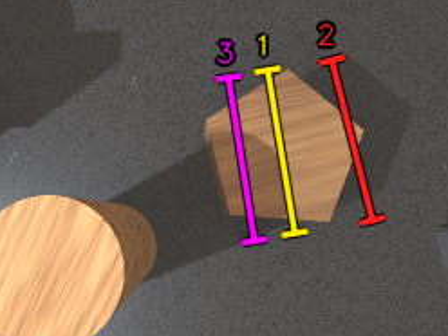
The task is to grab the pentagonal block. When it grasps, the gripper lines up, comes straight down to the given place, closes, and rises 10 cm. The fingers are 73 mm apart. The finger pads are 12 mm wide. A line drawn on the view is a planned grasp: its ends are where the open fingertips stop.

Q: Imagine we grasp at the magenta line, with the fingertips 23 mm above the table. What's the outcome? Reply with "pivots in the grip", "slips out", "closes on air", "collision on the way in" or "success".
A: success
